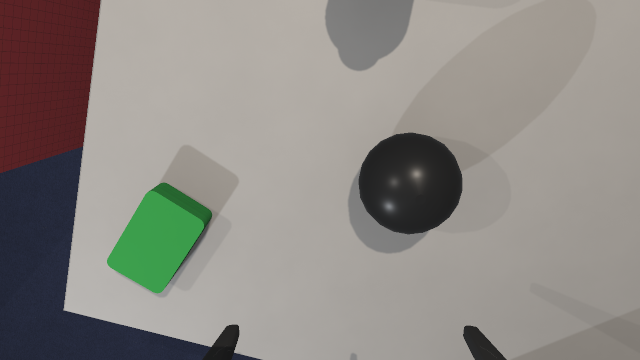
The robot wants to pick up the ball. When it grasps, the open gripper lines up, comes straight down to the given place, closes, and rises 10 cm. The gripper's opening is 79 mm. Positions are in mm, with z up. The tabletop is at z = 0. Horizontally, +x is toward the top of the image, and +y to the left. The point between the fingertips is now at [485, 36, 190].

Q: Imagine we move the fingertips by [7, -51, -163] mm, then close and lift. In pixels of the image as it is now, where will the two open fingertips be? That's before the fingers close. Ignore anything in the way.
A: [354, 182] and [460, 182]

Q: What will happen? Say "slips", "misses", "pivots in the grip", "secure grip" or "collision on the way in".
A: secure grip
